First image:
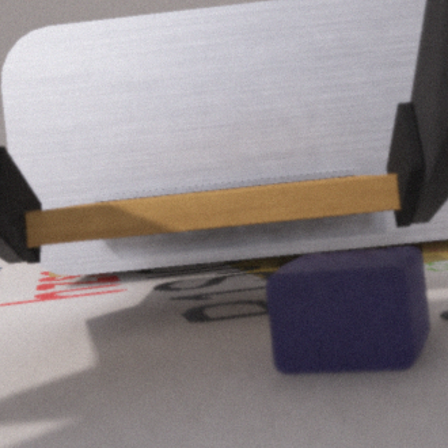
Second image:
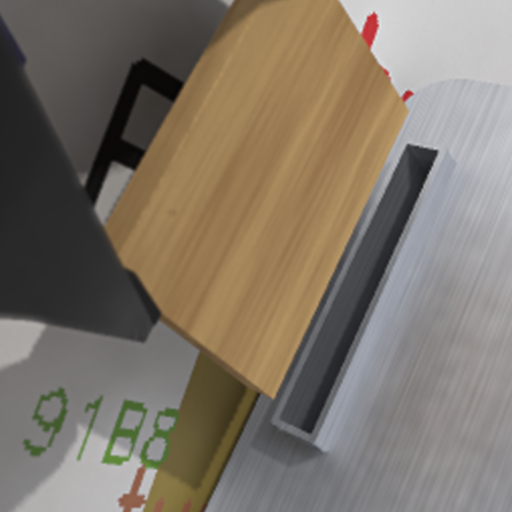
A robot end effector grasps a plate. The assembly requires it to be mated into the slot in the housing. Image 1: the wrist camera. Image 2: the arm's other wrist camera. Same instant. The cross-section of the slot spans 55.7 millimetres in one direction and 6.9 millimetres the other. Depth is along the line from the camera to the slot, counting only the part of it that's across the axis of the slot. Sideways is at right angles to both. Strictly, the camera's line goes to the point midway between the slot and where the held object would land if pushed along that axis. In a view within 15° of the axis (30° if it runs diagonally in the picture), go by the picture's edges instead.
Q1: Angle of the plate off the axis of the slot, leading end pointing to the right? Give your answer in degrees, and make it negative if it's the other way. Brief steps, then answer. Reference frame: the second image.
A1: Leading end at (333, 243)
30 mm back along its center line: (252, 152)
If it were straight, that would be at (252, 151)
The difference has a component of 0.7 px to the left
At about 6.87 px/mm, that's 0.7 / 6.87 = 0.1 mm
Its tail end leans asin(0.1 / 30) = 0° that way
=> 0

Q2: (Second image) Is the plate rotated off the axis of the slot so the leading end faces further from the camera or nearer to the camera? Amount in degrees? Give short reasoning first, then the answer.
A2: Leading end at (333, 243)
30 mm back along its center line: (252, 152)
If it were straight, that would be at (252, 151)
The difference has a component of 0.1 px further from the camera
At about 5.09 px/mm, that's 0.1 / 5.09 = 0.0 mm
Its tail end leans asin(0.0 / 30) = 0° that way
=> 0 degrees

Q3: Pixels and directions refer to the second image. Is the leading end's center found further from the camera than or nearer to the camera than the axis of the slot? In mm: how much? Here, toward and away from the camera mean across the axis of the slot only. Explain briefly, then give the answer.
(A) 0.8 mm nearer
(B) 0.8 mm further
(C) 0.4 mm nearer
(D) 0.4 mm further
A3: Leading end at (333, 243), slot at (362, 279)
Gap along the axis ≈ 15.0 mm
Pushed straight in, it lands at (366, 280)
Its miss has a component of 3.8 px nearer to the camera
Scale that way ≈ 4.9 px/mm
Offset = 3.8 / 4.9 = 0.8 mm
=> A
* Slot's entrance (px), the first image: (226, 204)
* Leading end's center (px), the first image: (223, 202)
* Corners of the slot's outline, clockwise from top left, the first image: (95, 201), (356, 174), (359, 207), (98, 233)
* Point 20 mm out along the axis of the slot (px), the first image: (222, 207)
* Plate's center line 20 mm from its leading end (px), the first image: (218, 205)
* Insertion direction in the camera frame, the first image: [0.07, 0.00, 1.00]
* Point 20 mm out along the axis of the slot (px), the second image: (317, 227)
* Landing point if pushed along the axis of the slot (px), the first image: (226, 200)

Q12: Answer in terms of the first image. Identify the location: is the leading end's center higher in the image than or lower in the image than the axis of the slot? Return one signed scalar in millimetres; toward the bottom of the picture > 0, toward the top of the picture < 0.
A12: -0.8
